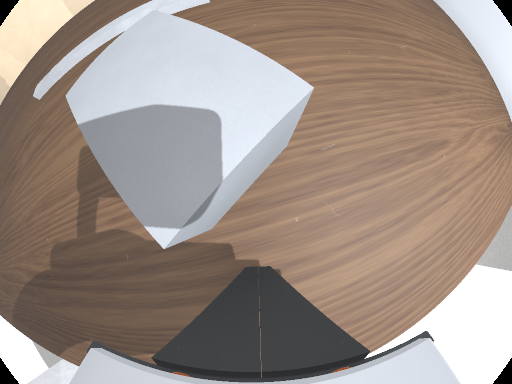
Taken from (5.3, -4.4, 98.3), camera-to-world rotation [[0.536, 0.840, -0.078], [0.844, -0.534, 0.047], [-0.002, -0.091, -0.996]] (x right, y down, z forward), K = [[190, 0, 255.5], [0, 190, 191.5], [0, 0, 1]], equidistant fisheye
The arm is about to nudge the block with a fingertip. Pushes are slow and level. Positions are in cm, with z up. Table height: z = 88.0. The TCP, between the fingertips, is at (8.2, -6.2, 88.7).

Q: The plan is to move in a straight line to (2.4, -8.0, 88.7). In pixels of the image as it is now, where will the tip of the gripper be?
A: (172, 198)

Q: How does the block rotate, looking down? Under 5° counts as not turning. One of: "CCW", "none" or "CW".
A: CW
